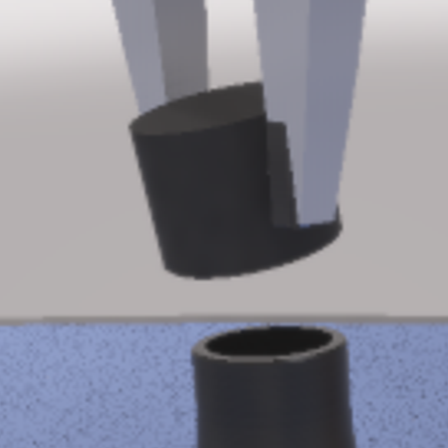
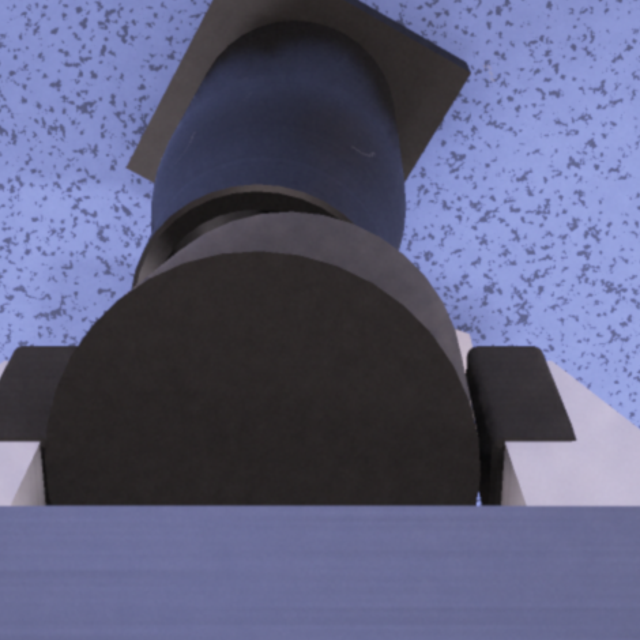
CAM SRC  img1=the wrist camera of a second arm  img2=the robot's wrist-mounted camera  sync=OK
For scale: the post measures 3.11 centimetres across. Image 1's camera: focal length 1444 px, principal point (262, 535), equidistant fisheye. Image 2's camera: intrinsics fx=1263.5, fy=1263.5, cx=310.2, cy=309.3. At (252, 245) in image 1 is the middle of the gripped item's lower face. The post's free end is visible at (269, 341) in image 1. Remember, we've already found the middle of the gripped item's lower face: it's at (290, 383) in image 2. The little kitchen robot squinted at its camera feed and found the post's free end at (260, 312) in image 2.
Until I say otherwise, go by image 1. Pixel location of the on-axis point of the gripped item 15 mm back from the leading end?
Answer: (236, 173)
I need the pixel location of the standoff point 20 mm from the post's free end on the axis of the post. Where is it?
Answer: (262, 241)
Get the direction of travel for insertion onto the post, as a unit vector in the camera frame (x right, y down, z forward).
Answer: [0.07, 0.93, 0.36]
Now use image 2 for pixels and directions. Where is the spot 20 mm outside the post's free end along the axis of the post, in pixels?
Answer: (247, 384)
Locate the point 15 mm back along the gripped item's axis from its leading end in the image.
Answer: (276, 422)
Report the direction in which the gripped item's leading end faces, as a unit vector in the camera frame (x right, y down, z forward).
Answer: [0.07, -0.19, 0.98]
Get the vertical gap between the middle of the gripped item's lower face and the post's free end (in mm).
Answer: 19
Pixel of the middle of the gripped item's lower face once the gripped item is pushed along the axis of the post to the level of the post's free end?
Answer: (298, 316)
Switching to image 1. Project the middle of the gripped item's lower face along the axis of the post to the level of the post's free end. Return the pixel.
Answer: (259, 337)
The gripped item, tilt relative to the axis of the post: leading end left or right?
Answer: Right
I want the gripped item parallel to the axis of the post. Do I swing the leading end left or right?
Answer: Left
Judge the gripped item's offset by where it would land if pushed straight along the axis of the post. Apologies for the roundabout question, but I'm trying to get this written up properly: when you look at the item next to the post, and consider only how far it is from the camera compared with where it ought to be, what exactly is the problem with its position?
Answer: It's too far from the camera
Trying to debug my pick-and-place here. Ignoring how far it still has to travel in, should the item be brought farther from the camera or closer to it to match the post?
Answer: Closer
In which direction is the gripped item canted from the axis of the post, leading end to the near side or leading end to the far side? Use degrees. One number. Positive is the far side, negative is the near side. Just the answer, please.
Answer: +8
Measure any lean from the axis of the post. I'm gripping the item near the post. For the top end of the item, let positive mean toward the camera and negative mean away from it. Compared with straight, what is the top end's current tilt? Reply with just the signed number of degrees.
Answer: 8
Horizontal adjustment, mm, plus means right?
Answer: 2 mm
